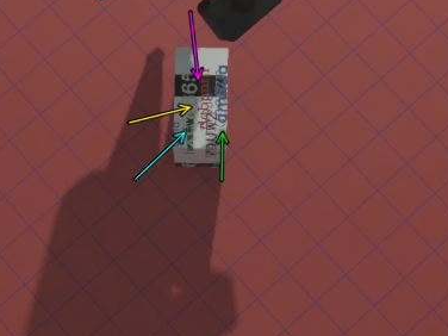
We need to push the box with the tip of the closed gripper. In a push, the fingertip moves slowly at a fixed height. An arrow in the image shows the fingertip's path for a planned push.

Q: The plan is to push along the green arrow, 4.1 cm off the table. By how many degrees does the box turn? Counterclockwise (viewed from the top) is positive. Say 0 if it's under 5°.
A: 18
